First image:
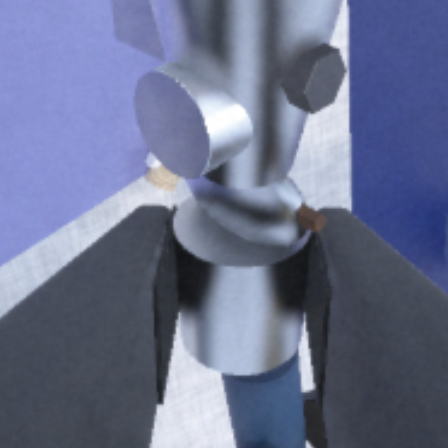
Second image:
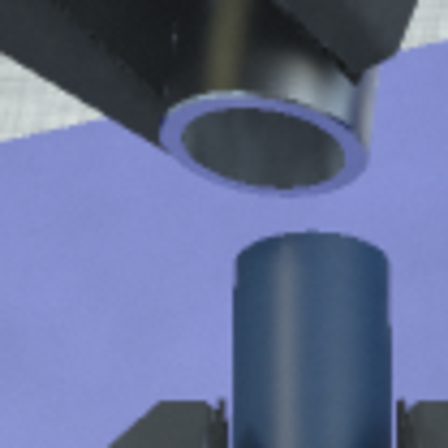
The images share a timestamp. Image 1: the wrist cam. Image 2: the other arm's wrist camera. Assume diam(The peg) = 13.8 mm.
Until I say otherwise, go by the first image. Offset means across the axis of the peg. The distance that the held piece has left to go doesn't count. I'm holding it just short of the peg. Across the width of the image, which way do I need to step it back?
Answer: To the right.
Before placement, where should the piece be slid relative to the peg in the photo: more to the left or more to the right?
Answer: It should be slid more to the right.
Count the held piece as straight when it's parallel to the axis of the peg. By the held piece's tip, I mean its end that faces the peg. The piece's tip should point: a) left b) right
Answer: b
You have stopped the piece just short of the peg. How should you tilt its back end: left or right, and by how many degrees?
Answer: Left, 6.9°
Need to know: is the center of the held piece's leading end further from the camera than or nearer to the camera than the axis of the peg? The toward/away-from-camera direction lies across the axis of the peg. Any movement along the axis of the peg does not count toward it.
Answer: Nearer
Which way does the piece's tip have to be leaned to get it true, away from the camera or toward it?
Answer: Away
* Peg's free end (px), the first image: (257, 350)
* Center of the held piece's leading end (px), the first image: (241, 329)
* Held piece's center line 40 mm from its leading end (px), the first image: (244, 93)
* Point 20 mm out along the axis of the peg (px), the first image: (246, 265)
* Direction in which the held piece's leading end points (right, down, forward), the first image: [-0.01, 0.73, 0.68]
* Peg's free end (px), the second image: (312, 267)
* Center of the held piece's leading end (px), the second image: (263, 150)
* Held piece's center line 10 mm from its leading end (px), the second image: (277, 49)
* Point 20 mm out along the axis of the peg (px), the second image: (312, 67)
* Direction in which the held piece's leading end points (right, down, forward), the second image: [-0.12, 0.97, -0.21]
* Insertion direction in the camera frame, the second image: [0.00, 0.97, -0.26]
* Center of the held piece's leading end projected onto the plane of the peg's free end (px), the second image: (262, 258)
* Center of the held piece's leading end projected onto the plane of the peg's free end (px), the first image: (247, 371)
